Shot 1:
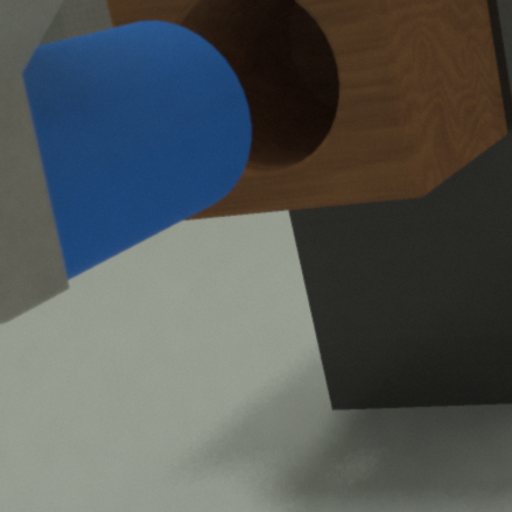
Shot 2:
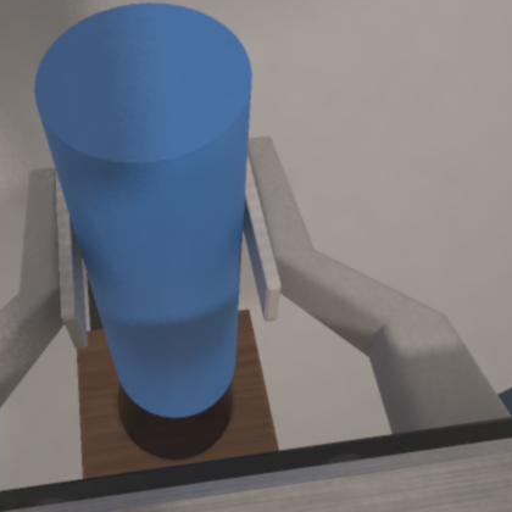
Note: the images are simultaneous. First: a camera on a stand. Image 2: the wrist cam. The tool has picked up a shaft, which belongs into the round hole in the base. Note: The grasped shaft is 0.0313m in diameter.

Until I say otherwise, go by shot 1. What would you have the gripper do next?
Shift the shaft 0.9 mm toward the top of the picture and 2.0 mm toward the viewer. Then guide it straight in.
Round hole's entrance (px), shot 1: (251, 80)
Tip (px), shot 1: (164, 119)
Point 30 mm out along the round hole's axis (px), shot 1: (165, 112)
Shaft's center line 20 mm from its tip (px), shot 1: (93, 145)
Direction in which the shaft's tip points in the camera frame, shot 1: [0.32, -0.36, 0.88]
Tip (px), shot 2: (175, 356)
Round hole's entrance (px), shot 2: (174, 397)
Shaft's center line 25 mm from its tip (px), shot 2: (170, 315)
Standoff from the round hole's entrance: 28.0 mm
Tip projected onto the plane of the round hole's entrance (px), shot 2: (180, 392)
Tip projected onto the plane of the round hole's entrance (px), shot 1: (244, 89)
